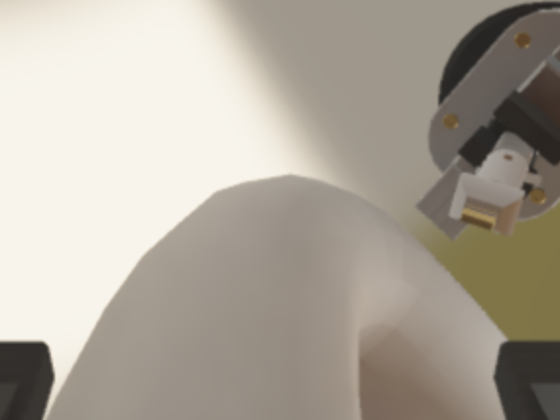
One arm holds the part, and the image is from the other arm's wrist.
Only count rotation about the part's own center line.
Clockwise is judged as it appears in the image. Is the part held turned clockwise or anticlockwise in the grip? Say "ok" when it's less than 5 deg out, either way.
anticlockwise
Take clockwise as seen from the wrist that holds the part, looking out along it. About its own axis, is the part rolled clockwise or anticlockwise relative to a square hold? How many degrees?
clockwise, 25.1 deg
